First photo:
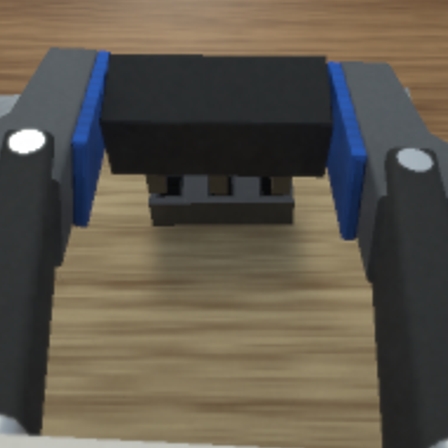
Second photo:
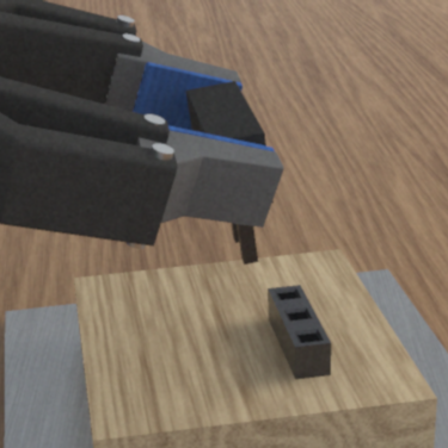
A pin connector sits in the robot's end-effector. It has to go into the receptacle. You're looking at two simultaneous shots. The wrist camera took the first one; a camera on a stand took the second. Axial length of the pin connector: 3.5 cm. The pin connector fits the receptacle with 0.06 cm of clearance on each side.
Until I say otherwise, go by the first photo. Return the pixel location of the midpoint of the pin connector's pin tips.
(218, 185)
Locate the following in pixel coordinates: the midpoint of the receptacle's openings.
(221, 184)
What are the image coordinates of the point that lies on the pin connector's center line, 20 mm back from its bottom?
(217, 134)
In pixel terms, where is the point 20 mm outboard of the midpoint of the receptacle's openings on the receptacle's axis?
(217, 133)
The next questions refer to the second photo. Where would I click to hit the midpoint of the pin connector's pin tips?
(241, 238)
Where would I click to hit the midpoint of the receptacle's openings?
(297, 314)
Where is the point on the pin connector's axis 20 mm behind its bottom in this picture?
(230, 167)
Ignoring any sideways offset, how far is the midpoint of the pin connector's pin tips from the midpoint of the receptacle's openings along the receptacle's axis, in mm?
24.2 mm
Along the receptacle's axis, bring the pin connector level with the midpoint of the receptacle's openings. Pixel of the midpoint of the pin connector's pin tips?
(243, 321)
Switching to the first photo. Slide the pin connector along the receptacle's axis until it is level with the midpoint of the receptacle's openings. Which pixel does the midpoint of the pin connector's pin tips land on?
(224, 246)
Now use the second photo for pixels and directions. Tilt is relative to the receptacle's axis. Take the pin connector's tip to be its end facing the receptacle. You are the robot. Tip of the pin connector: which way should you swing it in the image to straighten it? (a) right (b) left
b
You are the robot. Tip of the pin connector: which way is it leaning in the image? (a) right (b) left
a
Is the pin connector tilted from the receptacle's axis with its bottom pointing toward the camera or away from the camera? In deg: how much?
3° away
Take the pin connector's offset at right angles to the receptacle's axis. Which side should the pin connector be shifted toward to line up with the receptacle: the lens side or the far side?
the far side
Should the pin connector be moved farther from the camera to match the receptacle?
Yes
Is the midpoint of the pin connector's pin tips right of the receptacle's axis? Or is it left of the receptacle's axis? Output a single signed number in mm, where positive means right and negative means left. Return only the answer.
-14.5
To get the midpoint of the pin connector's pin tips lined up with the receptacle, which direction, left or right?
right
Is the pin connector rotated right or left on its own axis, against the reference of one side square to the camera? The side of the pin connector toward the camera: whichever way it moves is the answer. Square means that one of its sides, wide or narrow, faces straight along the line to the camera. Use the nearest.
right
